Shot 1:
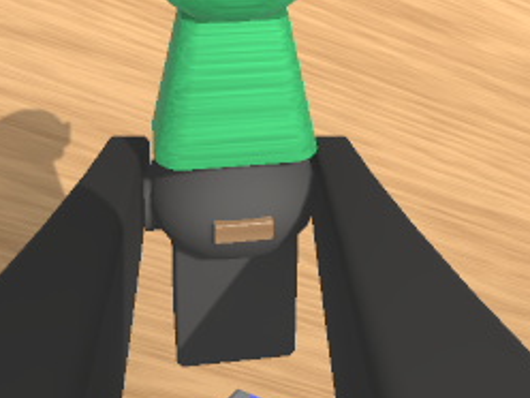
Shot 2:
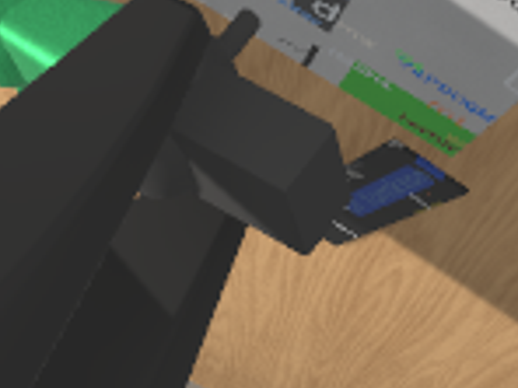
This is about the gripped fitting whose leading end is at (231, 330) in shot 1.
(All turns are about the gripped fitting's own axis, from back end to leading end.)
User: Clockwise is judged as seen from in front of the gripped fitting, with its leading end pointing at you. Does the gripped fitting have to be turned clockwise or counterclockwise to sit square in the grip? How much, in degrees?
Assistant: 7° counterclockwise
